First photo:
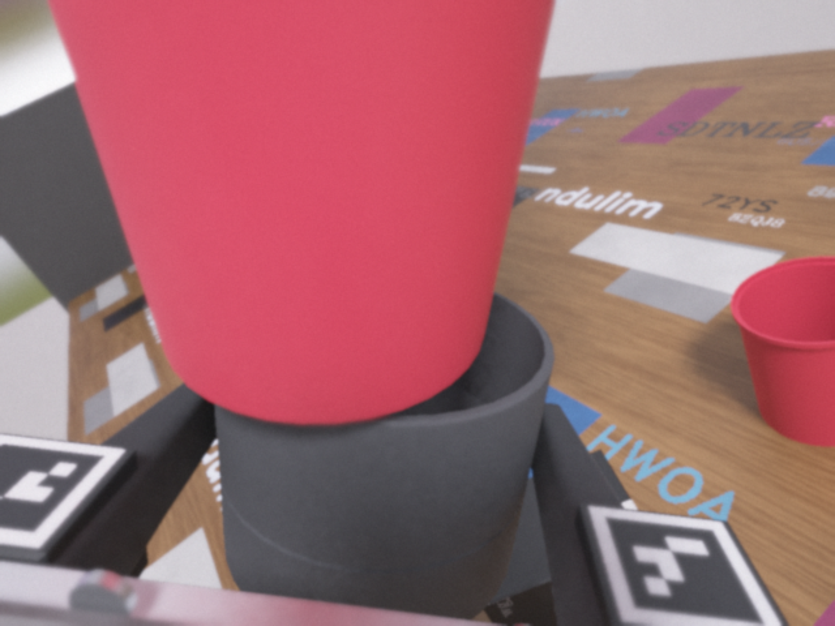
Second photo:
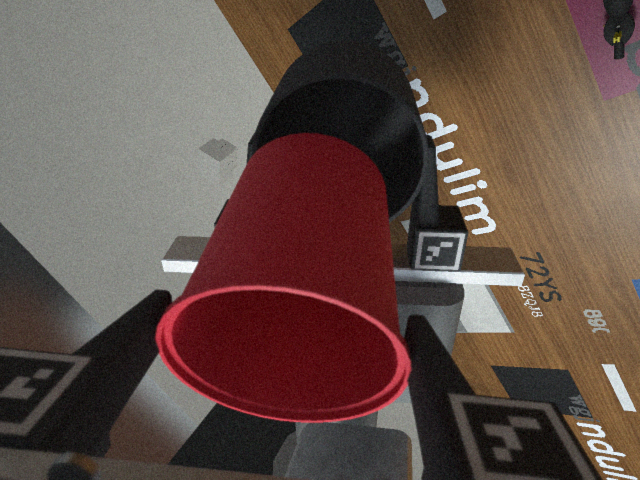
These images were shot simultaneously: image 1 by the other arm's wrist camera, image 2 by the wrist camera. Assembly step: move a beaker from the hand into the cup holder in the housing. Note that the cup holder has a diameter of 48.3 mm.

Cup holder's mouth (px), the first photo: (386, 323)
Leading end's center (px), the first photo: (329, 312)
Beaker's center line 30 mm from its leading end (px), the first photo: (319, 82)
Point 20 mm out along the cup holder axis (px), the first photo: (396, 195)
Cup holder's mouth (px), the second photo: (338, 164)
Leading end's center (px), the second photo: (313, 197)
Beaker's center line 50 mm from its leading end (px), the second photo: (286, 344)
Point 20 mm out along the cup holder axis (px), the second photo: (335, 198)
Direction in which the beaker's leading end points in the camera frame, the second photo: [0.10, -0.70, 0.71]
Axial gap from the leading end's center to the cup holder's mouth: 4.9 mm
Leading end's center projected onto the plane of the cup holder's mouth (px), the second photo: (314, 189)
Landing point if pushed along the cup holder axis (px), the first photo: (328, 343)
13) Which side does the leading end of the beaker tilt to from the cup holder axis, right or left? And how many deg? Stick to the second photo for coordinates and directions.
Right, 1 deg
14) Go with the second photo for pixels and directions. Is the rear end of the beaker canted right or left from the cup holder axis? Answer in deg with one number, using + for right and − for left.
-1
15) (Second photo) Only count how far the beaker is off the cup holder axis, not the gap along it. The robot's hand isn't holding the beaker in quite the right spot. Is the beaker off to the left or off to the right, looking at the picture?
It's off to the left.
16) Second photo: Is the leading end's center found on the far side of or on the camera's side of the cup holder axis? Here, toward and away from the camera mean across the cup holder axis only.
Far side
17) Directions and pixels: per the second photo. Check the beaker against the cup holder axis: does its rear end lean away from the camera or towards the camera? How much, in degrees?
Away, 9 deg
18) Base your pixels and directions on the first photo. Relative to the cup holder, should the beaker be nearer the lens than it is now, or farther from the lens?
Farther
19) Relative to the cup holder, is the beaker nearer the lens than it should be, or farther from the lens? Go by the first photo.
Nearer
